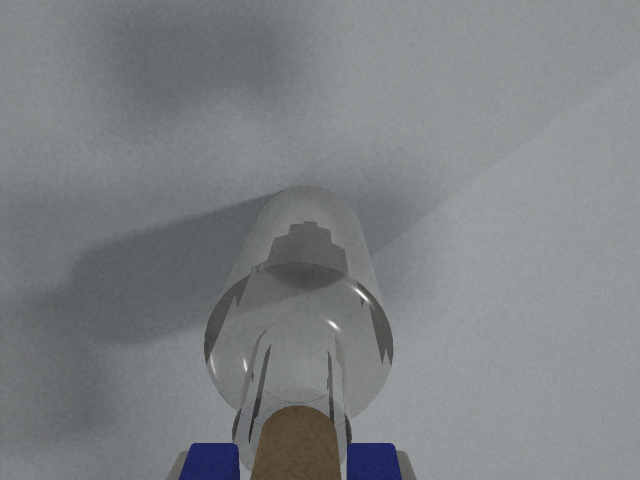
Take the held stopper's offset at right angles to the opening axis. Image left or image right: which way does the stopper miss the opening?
Image right
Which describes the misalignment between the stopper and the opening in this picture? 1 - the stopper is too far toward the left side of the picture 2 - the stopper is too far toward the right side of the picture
2
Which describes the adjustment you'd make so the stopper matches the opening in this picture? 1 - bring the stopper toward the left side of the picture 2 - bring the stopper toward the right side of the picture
1
